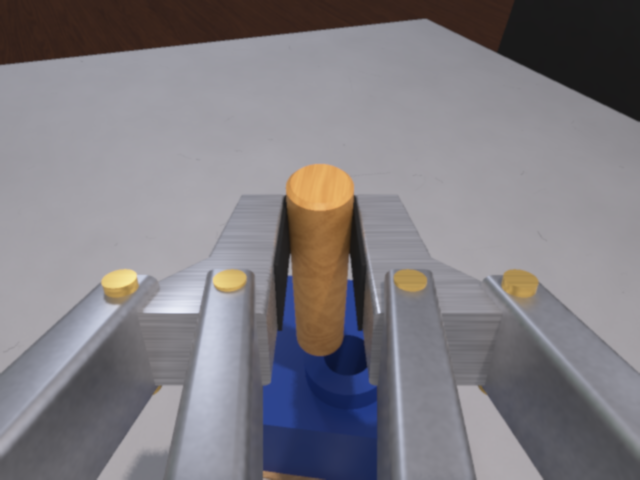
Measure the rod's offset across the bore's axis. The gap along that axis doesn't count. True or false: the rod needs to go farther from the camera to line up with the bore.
False
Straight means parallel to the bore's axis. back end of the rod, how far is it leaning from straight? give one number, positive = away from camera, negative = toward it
-7.9°
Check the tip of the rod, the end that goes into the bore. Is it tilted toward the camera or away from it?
Away from it
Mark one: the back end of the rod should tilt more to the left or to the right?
left
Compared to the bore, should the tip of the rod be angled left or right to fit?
Right.
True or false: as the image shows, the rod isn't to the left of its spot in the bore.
False
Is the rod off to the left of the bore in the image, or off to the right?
It's off to the left.
